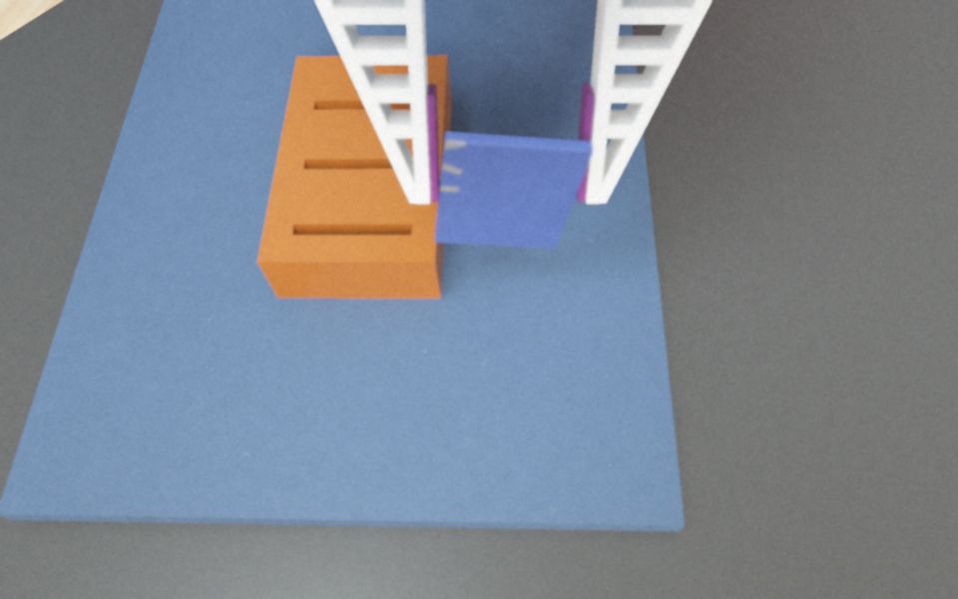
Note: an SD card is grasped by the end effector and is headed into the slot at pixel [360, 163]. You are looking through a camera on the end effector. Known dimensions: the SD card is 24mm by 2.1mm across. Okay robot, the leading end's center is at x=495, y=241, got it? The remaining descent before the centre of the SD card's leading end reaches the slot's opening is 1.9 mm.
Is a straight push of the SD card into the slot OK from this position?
Not yet. Swing the SD card's top 8° left and 4° away from the camera, pivoting on its leading end. Move the SD card 2.5 cm left and 2.6 cm away from the camera. Then guide it straight in.
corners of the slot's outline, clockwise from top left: x=305, y=159, x=417, y=158, x=416, y=168, x=303, y=169
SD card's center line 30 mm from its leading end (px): x=518, y=148
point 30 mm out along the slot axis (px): x=331, y=58
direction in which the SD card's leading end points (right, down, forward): [-0.11, 0.43, 0.90]
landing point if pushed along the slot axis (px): x=495, y=246
